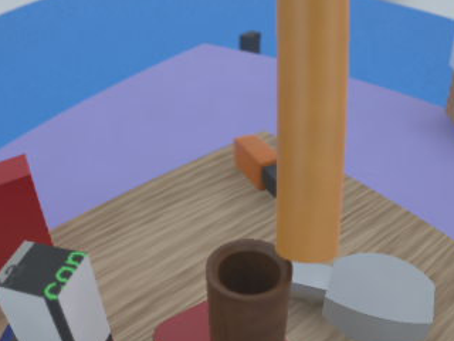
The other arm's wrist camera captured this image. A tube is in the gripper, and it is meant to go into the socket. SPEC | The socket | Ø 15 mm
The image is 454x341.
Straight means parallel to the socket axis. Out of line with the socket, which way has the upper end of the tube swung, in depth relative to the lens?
Away from the lens
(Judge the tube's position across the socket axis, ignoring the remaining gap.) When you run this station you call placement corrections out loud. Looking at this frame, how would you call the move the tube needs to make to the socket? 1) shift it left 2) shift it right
1
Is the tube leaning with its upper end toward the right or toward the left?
Its upper end is leaning toward the left.
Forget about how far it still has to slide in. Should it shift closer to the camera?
Yes
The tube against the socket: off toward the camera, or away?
away
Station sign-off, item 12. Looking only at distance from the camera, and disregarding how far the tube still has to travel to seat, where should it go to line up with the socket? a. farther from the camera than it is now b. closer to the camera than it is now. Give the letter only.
b
